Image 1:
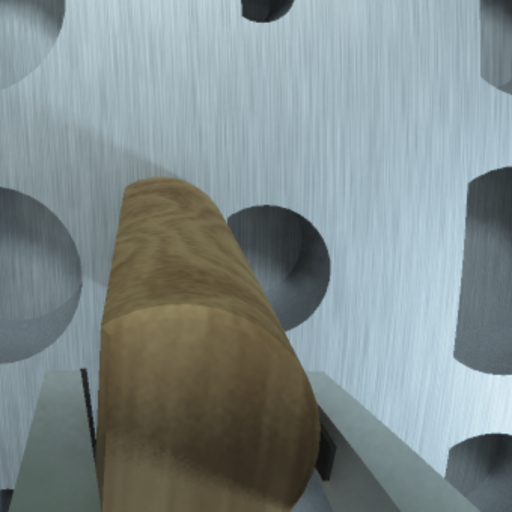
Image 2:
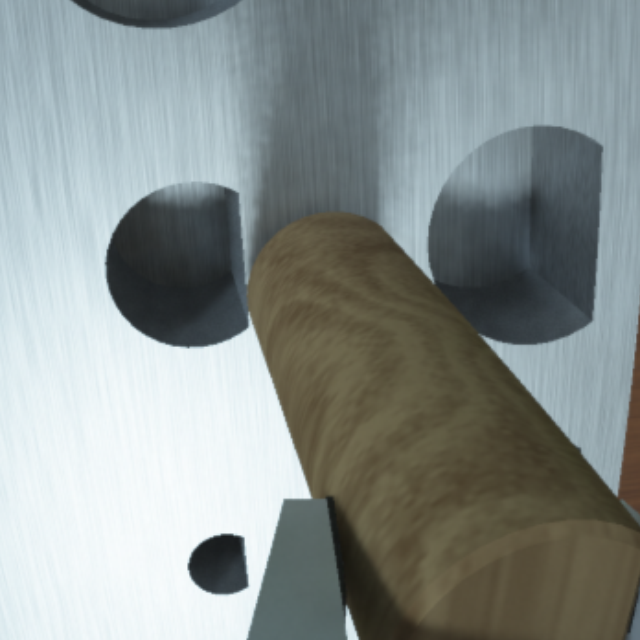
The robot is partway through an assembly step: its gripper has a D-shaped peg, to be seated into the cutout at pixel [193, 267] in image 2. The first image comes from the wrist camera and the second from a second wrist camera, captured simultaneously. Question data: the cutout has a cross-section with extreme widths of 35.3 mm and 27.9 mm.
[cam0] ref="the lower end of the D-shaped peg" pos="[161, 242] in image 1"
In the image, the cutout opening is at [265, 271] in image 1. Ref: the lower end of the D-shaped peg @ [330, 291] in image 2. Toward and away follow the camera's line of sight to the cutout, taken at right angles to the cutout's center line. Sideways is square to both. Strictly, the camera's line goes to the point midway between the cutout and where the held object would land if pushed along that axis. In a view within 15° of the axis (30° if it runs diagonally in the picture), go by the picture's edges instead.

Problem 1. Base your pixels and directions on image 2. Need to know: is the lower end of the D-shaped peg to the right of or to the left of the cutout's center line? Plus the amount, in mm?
right, 23.8 mm
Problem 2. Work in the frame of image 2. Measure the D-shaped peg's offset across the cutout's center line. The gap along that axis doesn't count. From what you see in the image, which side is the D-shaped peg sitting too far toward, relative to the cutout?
The right
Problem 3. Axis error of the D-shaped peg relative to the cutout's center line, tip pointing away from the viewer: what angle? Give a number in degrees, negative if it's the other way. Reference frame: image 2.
-0.3
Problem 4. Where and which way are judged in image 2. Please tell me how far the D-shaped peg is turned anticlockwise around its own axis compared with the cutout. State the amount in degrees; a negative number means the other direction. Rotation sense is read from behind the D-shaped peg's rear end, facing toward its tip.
-4.1
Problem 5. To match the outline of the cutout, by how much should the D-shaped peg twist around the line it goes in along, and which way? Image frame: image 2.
Anticlockwise, 4.1°.
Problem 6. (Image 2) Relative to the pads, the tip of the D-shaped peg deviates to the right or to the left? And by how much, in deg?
left, 7.7°
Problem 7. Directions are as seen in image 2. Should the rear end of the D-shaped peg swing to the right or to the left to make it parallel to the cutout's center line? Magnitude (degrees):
left, 0.2°
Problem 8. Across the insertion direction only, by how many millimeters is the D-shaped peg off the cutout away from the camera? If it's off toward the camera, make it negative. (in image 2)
+15.7 mm
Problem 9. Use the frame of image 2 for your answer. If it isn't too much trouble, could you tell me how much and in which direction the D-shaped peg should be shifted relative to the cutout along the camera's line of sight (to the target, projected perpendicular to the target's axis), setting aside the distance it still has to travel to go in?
15.7 mm toward the camera
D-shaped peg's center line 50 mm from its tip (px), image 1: [166, 294]
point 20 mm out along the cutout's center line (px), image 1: [277, 292]
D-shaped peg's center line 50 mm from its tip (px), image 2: [389, 391]
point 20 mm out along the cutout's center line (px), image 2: [199, 298]
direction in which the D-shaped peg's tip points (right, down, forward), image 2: [-0.13, -0.52, 0.84]
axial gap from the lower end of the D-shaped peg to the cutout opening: 0.3 mm
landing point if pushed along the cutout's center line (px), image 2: [329, 290]
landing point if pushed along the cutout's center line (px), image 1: [161, 242]
